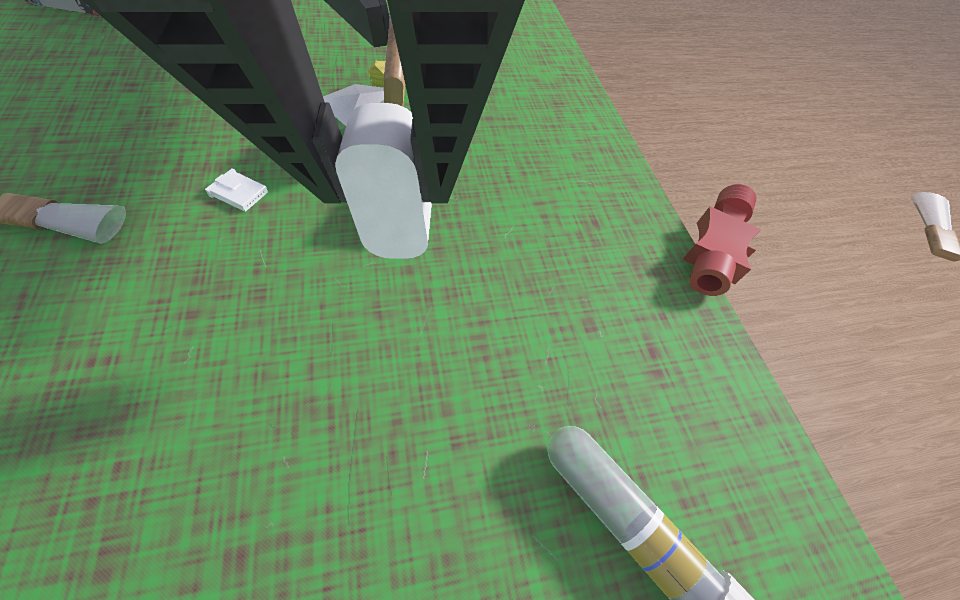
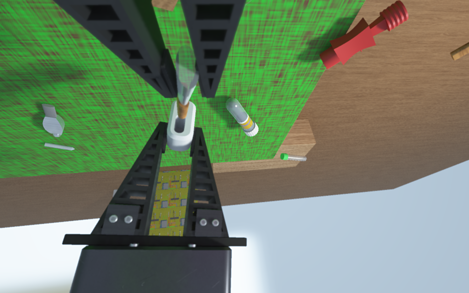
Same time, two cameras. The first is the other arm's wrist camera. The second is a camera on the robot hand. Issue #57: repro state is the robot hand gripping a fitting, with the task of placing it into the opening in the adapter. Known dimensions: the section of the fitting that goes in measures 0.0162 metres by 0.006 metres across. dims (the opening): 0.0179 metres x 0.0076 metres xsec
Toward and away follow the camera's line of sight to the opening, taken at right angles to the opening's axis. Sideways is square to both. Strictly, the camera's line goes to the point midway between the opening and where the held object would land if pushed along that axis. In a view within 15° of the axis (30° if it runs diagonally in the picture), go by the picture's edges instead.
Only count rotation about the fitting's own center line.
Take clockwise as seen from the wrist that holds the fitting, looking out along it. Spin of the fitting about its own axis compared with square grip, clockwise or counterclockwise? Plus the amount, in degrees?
counterclockwise, 7 degrees
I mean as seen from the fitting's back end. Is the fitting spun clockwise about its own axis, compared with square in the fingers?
no
